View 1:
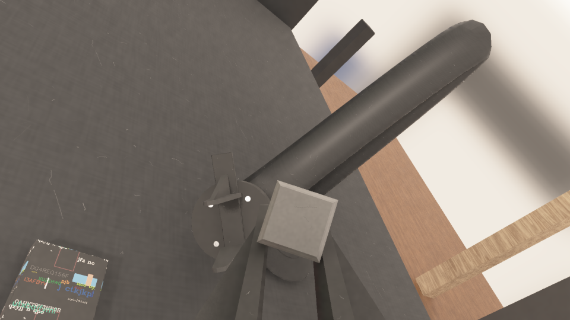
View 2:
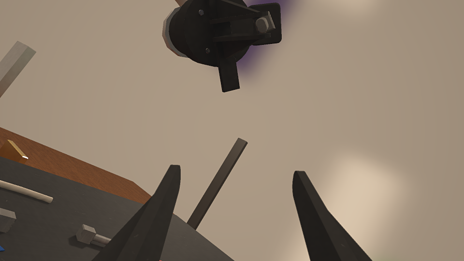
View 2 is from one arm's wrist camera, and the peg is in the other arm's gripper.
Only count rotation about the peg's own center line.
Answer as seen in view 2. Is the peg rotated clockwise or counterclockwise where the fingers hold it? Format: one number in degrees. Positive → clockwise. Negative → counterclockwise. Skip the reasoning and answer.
-15.5
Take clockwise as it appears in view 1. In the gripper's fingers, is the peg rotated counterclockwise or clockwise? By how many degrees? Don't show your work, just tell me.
clockwise, 15.5 degrees
